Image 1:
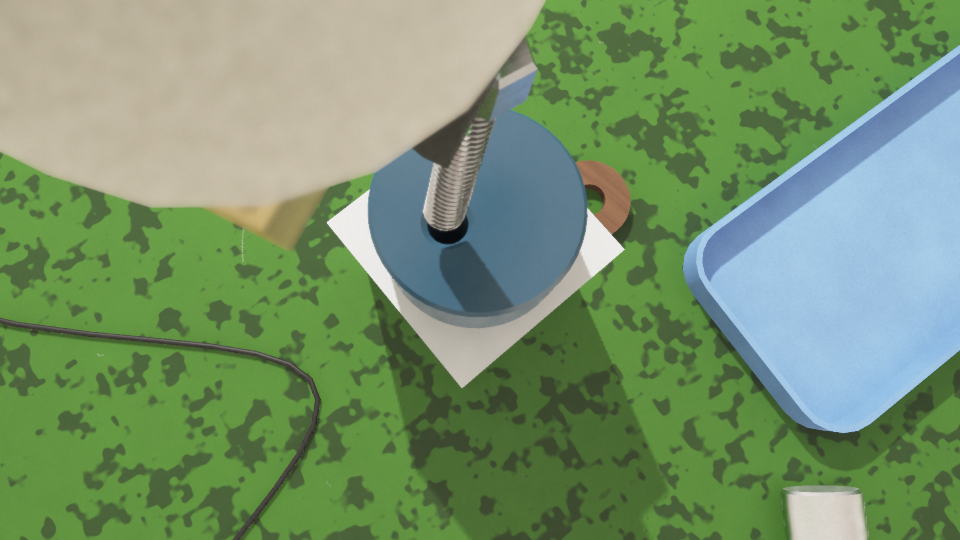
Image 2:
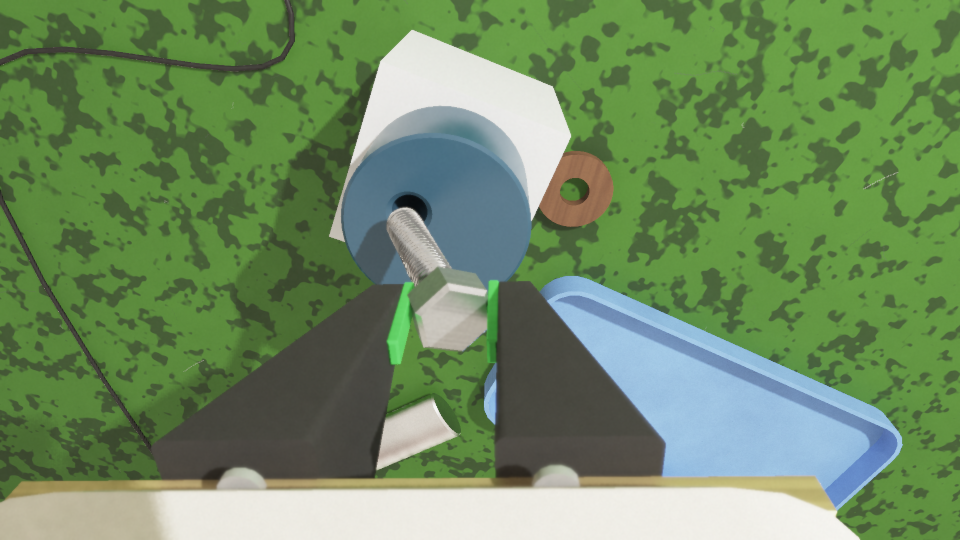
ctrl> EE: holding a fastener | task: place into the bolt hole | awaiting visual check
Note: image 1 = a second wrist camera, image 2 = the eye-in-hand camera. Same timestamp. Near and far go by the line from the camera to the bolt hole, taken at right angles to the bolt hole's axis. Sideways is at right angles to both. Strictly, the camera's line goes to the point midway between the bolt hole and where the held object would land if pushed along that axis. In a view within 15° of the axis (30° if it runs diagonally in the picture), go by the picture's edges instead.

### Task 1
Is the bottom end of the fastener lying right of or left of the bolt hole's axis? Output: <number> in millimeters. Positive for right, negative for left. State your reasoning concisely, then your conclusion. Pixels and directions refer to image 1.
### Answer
Tip at (443, 214), bolt hole at (447, 222)
Gap along the axis ≈ 8.3 mm
Pushed straight in, it lands at (444, 223)
Its miss has a component of 2.9 px left
Scale that way ≈ 3.97 px/mm
Offset = 2.9 / 3.97 = 0.7 mm
So: -0.7
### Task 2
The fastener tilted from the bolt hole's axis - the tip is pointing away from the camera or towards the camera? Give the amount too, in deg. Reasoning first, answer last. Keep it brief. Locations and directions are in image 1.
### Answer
Tip at (443, 214)
20 mm back along its center line: (457, 162)
If it were straight, that would be at (440, 187)
The difference has a component of 25.3 px away from the camera
At about 4.57 px/mm, that's 25.3 / 4.57 = 5.5 mm
Its tail end leans asin(5.5 / 20) = 16° that way, so its tip points towards the camera
So: 16 degrees towards
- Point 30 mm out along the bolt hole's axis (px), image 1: (443, 184)
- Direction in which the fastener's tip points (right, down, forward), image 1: [-0.19, 0.48, 0.86]
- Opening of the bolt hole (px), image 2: (408, 213)
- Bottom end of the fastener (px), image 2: (403, 223)
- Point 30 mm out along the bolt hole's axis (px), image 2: (393, 261)
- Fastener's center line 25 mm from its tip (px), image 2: (425, 263)
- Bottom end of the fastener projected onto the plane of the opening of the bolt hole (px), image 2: (407, 211)
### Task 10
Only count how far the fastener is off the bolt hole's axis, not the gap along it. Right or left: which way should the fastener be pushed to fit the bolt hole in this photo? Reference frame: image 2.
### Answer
It should be pushed to the right.
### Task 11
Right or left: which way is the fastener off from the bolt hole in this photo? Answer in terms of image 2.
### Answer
It's off to the left.
